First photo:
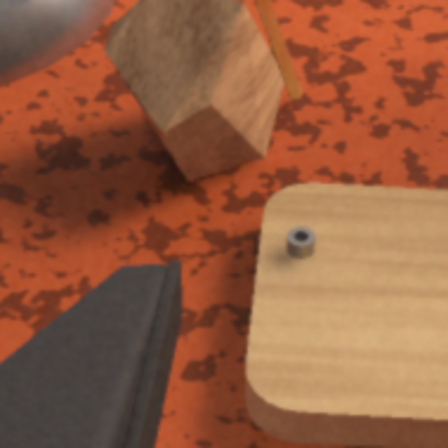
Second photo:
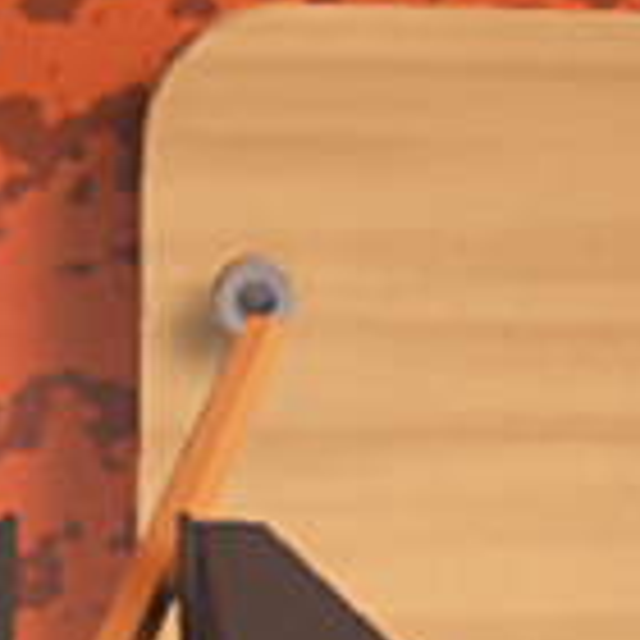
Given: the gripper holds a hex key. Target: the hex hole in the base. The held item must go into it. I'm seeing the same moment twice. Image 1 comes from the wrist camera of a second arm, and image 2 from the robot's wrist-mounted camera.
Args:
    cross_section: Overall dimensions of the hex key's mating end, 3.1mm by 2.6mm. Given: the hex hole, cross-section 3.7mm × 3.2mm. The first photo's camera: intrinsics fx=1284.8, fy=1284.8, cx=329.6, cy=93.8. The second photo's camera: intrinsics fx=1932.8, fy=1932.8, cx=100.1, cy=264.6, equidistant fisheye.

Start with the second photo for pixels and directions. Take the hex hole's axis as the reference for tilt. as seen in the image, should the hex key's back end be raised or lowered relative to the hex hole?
it should be raised.
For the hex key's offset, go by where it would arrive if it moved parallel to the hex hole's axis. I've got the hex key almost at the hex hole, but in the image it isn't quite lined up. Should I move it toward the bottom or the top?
bottom
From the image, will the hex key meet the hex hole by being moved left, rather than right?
No
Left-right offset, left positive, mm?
2.3 mm
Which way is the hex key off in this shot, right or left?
It's off to the left.
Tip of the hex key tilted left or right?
Right
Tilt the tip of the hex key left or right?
Left
